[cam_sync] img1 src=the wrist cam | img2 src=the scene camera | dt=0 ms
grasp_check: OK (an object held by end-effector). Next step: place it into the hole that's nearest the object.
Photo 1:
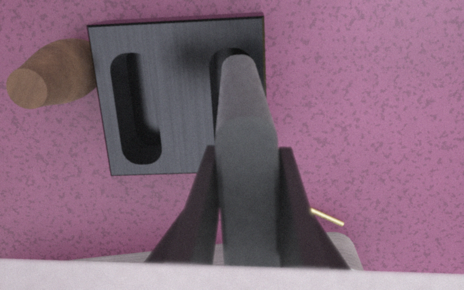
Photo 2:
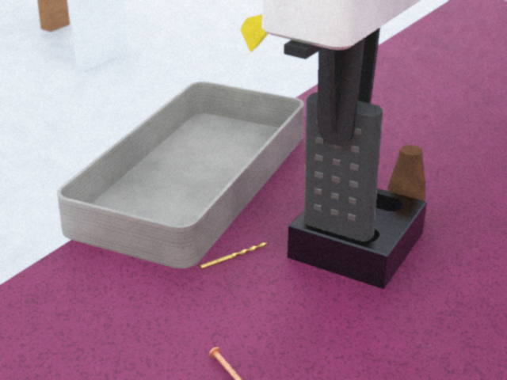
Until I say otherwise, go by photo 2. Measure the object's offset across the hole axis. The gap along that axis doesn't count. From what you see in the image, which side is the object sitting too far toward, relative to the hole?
The left
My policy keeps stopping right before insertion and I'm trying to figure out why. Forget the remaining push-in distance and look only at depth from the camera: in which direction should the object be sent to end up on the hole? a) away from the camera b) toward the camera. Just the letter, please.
a
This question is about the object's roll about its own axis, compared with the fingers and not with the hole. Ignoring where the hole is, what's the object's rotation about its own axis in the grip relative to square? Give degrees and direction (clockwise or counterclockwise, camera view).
4° counterclockwise
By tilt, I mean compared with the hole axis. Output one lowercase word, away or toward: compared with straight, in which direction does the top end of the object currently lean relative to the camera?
toward
